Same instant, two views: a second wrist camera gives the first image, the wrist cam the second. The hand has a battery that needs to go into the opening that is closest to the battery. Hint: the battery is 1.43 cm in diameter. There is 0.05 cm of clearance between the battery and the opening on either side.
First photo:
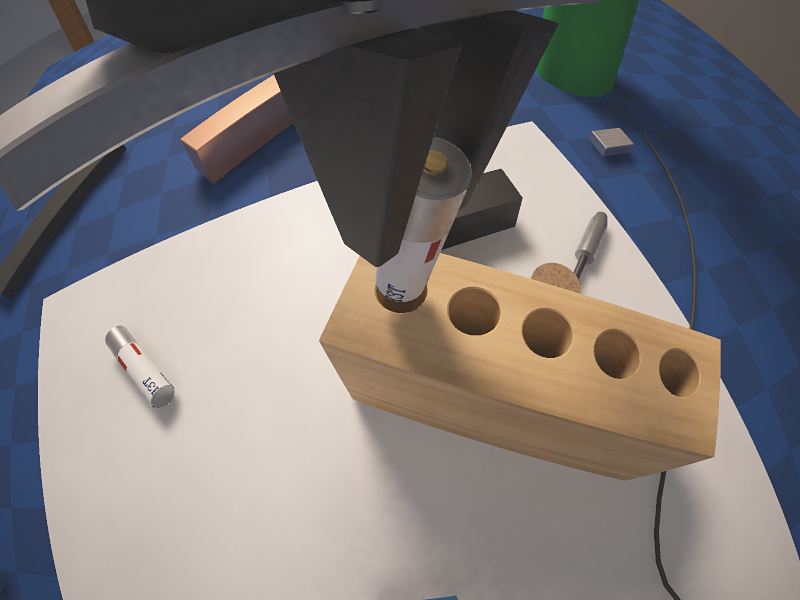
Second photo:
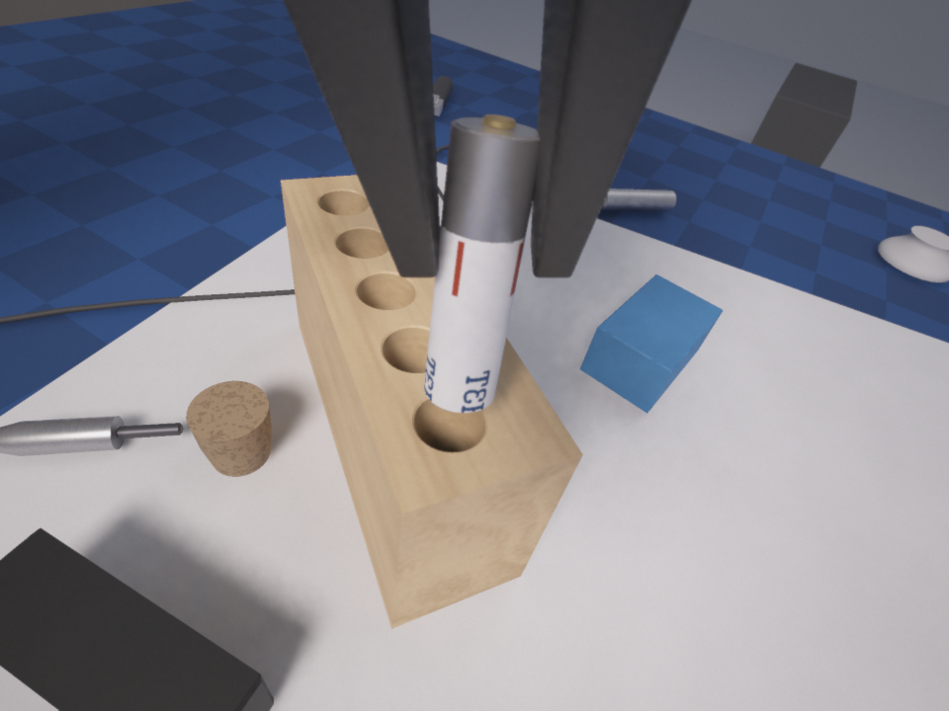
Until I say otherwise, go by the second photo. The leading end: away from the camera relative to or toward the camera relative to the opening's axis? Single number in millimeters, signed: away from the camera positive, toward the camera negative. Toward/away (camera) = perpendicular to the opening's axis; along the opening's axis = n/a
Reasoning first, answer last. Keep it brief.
The second photo: leading end at (459, 391), opening at (450, 420)
The first photo: leading end at (400, 278), opening at (401, 289)
Let g be the gap along the axis, d the offset away from the second photo's camera, and s the offset to the right in the second photo
s ≈ 0.7 mm
In the second photo it looks 6.1 mm out along the axis: 0.61 g + 0.79 d = 6.1
In the first photo it looks 3.1 mm out along the axis: 0.5 g - 0.71 d - 0.5 s = 3.1
Solving: g = 8.5 mm, d = 1.1 mm
Final answer: 1.1

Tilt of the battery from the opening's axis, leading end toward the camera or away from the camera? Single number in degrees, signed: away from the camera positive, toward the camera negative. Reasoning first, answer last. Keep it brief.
If it were straight, the battery would be seen about 41° from end-on
It's seen about 53° from end-on
Its back end leans 53 - 41 = 12° away from the camera, so its leading end points toward the camera
Final answer: -12
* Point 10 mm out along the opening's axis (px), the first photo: (400, 271)
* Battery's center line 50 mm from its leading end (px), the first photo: (432, 165)
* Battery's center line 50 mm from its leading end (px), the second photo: (498, 126)
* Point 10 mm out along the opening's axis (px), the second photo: (456, 389)
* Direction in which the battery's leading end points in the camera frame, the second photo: [-0.13, 0.83, 0.54]
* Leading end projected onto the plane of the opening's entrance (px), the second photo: (454, 417)
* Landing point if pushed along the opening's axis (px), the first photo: (402, 293)
